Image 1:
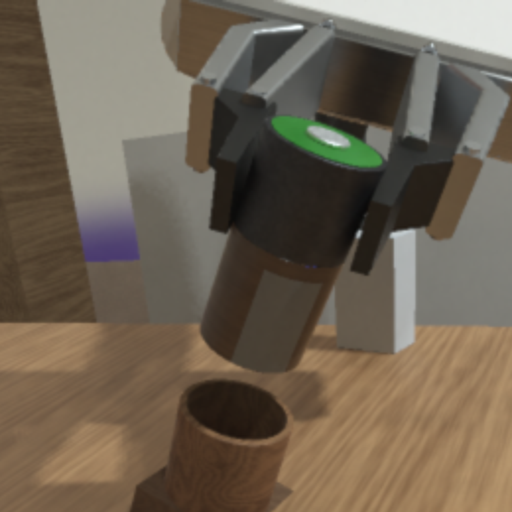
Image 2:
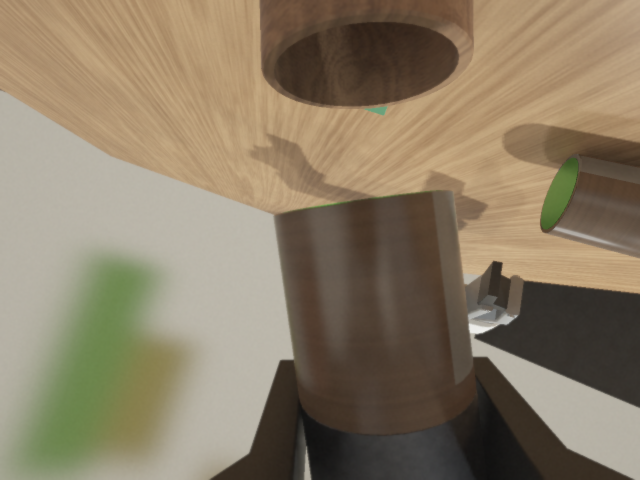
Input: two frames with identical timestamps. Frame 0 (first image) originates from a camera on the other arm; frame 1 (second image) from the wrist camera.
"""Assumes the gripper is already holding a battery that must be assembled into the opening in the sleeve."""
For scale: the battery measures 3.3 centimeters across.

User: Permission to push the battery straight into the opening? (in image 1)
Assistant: Not yet. Swing the battery's back end 6° left and 3° away from the camera, pivoting on its tip. Move the battery 1 mm right and 1 mm toward the camera. Then guide it straight in.
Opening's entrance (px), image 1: (237, 409)
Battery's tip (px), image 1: (250, 341)
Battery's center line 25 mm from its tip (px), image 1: (278, 268)
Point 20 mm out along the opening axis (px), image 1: (250, 356)
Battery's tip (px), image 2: (360, 202)
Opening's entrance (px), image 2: (363, 74)
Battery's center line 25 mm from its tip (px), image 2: (377, 332)
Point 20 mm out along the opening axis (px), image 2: (365, 180)
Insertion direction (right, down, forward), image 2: [-0.02, -1.00, -0.02]
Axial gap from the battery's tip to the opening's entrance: 24 mm
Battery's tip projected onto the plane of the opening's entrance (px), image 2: (358, 73)
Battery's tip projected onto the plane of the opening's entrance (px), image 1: (234, 407)
